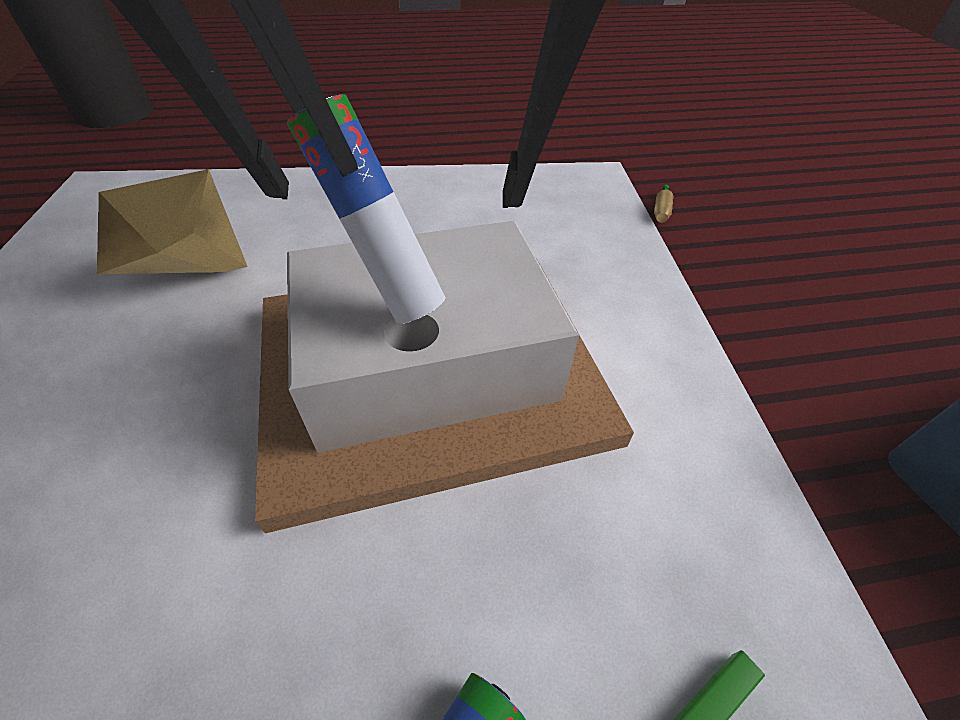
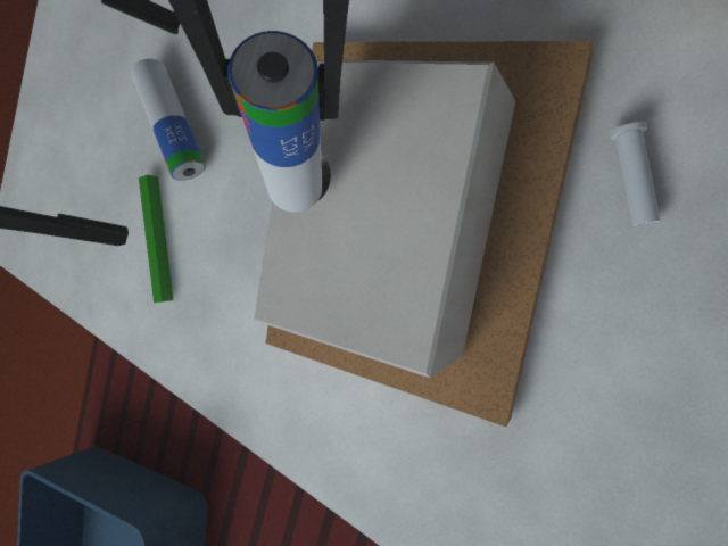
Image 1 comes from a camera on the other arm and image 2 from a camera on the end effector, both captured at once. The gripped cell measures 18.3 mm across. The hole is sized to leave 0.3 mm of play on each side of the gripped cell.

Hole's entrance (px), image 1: [411, 331]
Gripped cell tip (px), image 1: [421, 309]
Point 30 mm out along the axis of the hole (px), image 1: [402, 259]
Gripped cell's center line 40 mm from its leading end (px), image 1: [360, 194]
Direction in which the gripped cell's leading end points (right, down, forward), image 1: [0.40, 0.82, 0.40]
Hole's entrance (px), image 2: [307, 178]
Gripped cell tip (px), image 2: [295, 186]
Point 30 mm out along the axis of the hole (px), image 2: [251, 162]
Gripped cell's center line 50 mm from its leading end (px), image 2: [280, 108]
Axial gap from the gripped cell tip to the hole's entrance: 8.0 mm
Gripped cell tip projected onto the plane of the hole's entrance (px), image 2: [308, 189]
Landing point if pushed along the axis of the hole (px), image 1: [422, 327]
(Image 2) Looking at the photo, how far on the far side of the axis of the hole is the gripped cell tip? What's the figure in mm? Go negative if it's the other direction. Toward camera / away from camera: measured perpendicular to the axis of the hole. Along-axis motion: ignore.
-1.3
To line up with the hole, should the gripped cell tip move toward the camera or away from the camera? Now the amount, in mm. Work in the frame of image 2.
Away, 1.3 mm
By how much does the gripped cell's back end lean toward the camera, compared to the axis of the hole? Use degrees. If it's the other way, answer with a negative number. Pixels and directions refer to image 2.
+26.9
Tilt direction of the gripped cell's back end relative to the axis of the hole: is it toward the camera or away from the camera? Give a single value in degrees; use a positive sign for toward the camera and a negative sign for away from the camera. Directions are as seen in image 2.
+26.9
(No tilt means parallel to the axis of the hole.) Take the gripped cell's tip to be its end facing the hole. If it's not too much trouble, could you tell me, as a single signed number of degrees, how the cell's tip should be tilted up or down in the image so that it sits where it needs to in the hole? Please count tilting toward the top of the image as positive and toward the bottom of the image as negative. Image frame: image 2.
+20.4°
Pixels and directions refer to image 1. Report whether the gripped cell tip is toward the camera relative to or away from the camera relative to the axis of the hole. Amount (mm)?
Away, 1.4 mm
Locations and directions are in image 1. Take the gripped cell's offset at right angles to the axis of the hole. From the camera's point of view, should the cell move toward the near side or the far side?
Toward the near side.
